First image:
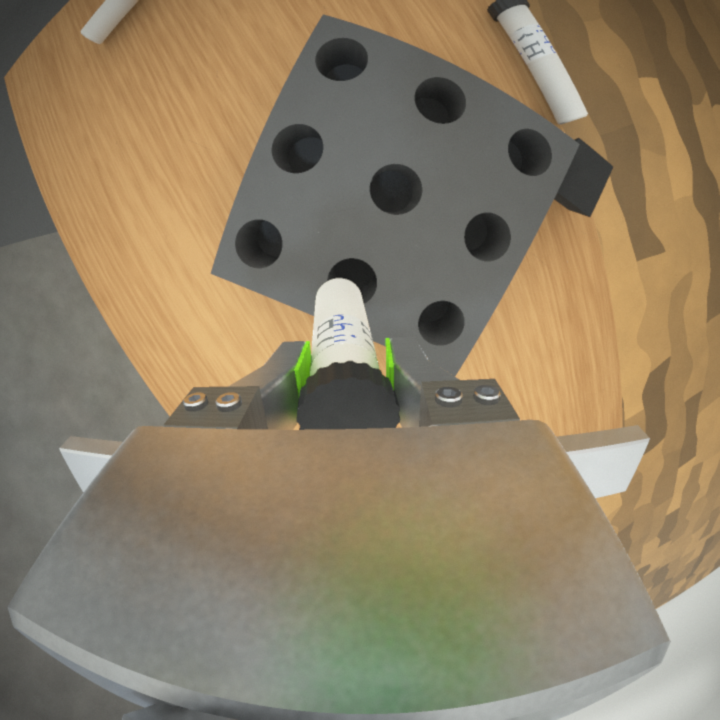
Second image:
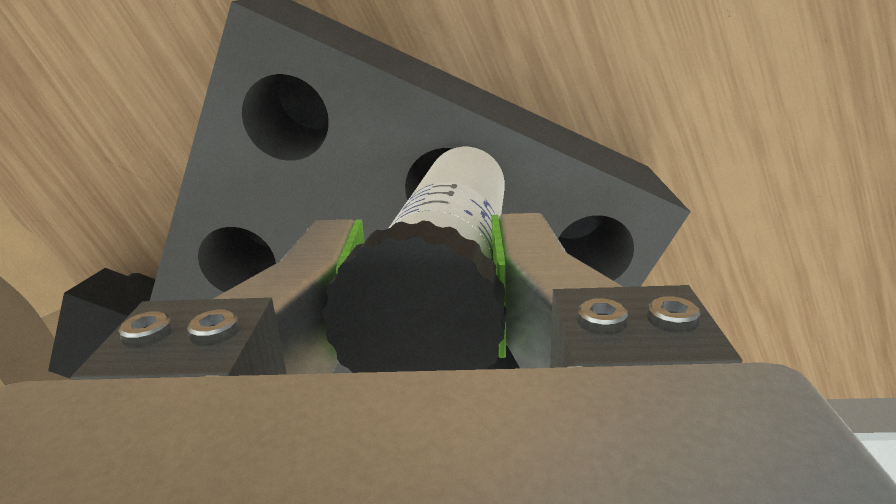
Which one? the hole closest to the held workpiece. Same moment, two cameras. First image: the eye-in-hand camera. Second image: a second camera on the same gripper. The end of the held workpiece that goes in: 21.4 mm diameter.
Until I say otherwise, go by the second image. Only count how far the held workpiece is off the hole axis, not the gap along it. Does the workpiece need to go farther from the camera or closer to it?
Farther from the camera, by 5.4 mm.
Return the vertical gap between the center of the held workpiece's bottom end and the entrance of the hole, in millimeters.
11.8 mm
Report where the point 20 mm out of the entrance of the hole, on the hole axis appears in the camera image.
(444, 212)
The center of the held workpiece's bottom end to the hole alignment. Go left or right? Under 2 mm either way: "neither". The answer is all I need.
Left
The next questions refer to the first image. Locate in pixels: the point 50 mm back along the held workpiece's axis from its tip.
(343, 351)
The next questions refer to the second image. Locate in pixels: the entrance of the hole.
(446, 188)
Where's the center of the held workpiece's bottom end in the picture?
(466, 184)
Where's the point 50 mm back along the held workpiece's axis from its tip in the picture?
(443, 242)
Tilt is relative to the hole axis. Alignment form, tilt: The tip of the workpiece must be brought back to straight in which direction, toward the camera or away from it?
The tip must be brought back 5° toward the camera.
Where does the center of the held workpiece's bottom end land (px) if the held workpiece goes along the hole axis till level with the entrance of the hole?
(465, 171)
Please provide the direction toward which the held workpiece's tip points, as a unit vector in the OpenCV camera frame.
[0.12, -0.34, 0.93]
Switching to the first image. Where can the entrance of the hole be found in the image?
(352, 282)
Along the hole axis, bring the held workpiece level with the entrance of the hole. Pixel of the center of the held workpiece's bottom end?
(340, 293)
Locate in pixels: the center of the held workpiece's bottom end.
(338, 299)
